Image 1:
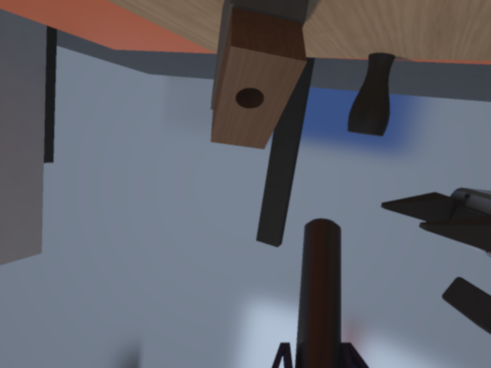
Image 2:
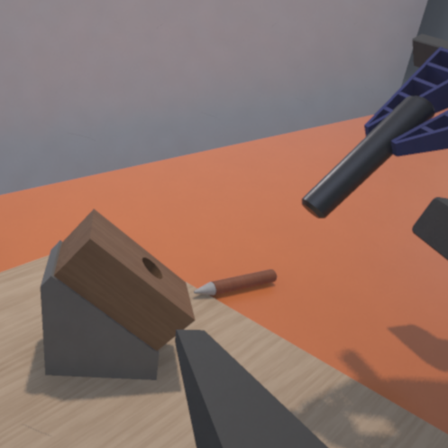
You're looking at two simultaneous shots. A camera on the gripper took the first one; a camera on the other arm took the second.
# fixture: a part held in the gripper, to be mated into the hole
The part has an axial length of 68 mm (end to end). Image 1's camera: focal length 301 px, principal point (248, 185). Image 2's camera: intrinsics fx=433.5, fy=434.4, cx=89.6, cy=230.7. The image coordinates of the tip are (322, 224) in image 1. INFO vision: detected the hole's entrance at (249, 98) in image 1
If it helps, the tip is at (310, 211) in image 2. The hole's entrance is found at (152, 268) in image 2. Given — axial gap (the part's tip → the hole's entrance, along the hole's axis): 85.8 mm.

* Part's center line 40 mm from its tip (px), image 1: (318, 331)
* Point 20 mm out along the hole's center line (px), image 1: (250, 125)
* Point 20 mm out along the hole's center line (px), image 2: (176, 246)
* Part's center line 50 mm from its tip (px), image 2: (391, 133)
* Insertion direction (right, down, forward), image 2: [-0.64, 0.67, 0.38]
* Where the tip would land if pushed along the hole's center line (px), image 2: (185, 313)
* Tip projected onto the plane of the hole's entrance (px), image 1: (303, 75)
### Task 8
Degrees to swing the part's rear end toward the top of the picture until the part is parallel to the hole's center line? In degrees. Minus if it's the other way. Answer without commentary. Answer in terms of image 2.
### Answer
-4
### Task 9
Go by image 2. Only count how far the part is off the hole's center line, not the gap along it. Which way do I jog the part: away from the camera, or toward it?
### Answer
away
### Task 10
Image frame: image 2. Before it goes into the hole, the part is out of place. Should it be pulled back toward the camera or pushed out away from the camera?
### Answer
Pushed out
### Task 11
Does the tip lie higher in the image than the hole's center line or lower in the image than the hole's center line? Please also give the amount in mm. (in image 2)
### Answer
Lower, 32.3 mm
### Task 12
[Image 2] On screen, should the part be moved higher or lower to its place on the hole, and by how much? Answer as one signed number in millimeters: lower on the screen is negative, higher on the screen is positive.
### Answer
+32.3 mm
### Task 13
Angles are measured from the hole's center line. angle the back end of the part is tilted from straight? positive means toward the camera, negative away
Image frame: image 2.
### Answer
-9°
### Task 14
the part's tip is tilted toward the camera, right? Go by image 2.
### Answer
yes
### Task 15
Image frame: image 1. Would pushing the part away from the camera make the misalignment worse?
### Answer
No
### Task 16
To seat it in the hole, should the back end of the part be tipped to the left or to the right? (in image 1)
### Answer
right
